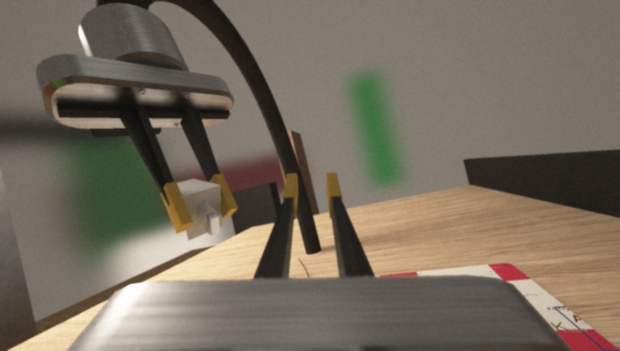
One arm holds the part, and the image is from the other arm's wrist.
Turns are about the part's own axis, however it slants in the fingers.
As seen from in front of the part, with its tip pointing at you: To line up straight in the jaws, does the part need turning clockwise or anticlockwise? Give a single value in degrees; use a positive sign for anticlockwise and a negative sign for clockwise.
-7
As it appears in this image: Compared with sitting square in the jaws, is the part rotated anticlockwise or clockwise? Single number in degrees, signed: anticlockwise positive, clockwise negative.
7
